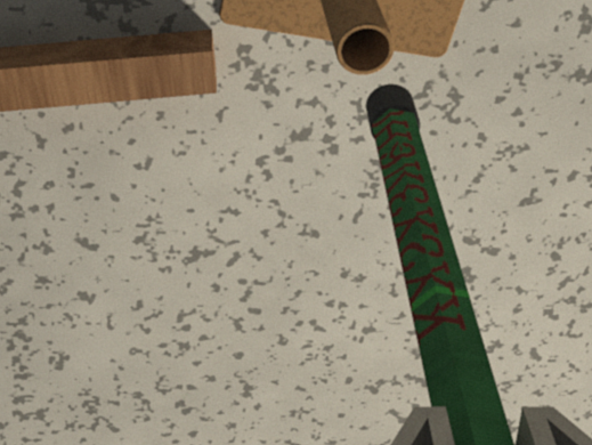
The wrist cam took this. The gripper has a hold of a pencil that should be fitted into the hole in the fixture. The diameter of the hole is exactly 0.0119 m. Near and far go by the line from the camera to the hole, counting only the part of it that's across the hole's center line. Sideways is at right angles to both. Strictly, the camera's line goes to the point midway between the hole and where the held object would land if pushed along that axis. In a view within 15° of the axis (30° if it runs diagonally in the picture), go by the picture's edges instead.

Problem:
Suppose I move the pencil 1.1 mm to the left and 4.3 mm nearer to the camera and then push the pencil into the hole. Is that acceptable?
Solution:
No. Tilt the pencil's rear end 3° to the right and 3° further from the camera, pivoting on its leading end. Then make that move, and guide it straight in.
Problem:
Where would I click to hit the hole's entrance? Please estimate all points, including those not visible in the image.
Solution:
(365, 50)
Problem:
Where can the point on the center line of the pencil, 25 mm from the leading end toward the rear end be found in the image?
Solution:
(405, 164)
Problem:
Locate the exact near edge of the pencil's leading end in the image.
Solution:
(383, 86)
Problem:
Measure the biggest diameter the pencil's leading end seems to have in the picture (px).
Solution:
39
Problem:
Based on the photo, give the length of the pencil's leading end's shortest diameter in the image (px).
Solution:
33
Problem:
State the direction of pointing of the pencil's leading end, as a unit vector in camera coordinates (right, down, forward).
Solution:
[0.00, -0.45, 0.89]
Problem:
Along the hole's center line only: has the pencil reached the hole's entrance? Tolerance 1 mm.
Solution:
No
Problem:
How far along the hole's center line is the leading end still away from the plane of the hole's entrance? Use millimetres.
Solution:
18.7 mm
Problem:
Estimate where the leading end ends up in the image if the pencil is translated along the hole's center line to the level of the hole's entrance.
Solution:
(374, 62)
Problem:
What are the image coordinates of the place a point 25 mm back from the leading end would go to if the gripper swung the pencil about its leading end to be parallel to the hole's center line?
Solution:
(412, 167)
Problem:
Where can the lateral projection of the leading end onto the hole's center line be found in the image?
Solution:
(379, 89)
